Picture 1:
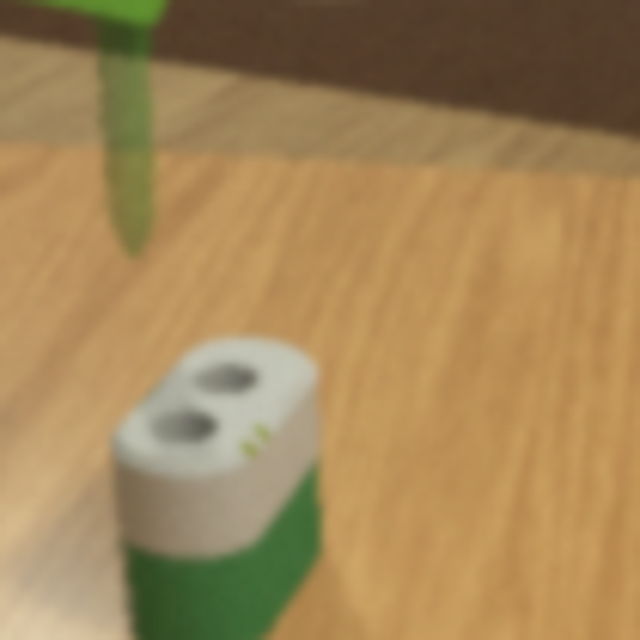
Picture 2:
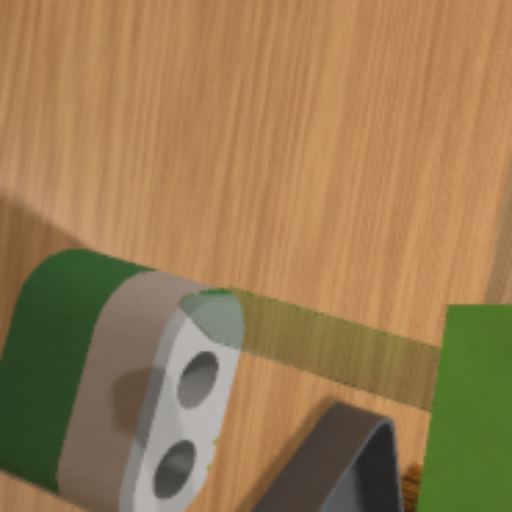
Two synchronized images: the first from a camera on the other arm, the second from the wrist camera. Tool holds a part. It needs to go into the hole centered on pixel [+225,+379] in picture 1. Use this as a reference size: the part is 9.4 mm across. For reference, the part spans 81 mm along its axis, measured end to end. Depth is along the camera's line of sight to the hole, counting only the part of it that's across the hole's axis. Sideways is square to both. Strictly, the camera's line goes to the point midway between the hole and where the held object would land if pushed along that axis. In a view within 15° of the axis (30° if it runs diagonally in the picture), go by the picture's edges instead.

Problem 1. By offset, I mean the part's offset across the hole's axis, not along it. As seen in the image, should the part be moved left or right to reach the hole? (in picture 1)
Right

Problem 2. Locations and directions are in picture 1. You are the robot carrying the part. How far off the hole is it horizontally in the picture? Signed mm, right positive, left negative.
-15.4 mm

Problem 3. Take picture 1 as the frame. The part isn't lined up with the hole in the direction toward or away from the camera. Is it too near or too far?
Too far

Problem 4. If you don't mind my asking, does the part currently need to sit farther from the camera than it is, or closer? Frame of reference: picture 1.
closer
